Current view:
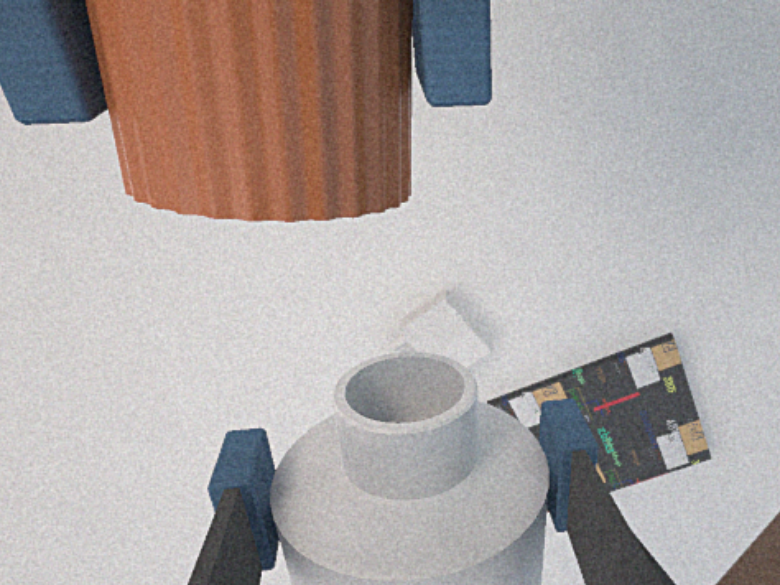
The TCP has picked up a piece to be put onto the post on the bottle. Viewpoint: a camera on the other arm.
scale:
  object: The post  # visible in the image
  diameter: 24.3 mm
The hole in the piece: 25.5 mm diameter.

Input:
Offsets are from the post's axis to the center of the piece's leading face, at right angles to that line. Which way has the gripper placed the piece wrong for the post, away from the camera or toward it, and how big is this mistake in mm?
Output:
Toward the camera, 9 mm.
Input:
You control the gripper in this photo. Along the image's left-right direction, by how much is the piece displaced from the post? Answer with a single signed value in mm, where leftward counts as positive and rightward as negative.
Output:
+14 mm
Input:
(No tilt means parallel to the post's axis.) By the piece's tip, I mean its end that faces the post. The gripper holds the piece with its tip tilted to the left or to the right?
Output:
The tip is tilted to the left.
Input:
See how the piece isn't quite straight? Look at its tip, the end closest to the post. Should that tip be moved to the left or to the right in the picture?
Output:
Right
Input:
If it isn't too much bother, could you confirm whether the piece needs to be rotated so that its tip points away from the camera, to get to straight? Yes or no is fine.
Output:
Yes
